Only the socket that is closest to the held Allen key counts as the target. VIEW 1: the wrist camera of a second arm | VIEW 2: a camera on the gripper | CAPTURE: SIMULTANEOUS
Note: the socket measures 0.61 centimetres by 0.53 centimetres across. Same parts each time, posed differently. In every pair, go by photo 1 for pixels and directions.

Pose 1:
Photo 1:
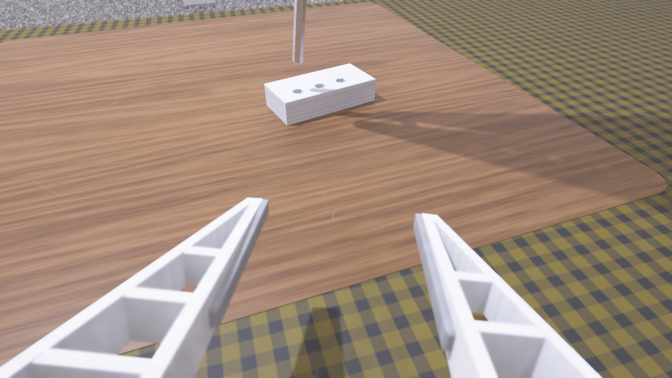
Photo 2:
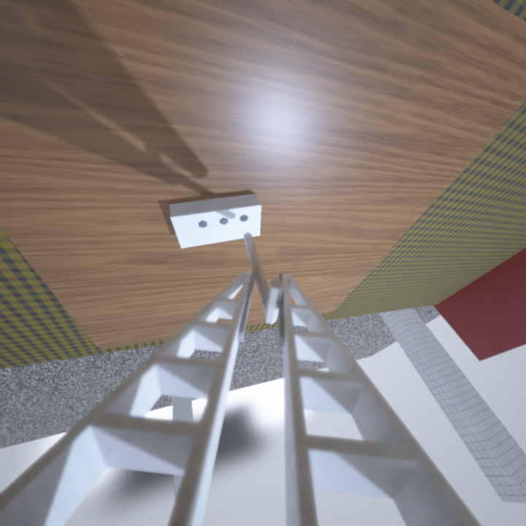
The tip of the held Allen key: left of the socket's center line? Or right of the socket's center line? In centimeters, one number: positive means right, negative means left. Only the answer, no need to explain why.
0.1
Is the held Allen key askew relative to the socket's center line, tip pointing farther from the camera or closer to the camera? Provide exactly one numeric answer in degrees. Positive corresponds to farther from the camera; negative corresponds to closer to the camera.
5.2
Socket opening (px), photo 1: x=298, y=90
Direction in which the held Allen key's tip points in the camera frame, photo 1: [-0.10, 0.73, 0.68]

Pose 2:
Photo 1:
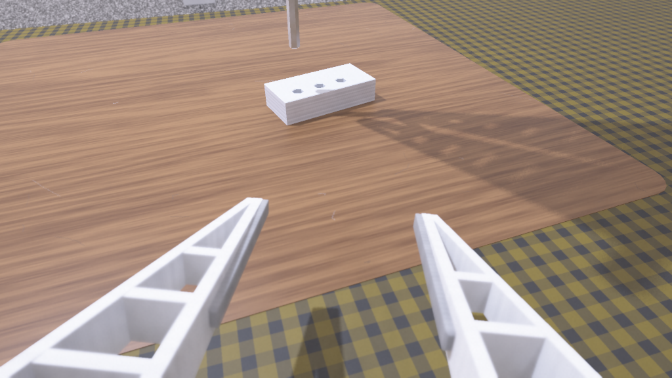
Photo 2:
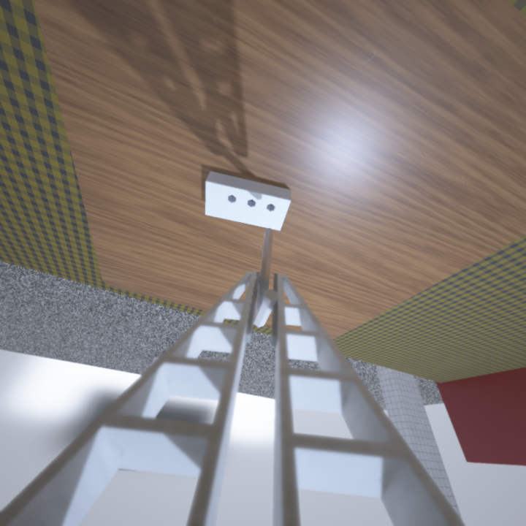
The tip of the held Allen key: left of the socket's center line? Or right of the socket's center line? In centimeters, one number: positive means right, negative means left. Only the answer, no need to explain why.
0.0
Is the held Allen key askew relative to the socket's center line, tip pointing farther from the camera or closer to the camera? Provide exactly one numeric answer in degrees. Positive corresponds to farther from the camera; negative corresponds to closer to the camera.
-0.2
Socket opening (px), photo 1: x=298, y=90
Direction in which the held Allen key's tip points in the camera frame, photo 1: [0.00, 0.79, 0.62]
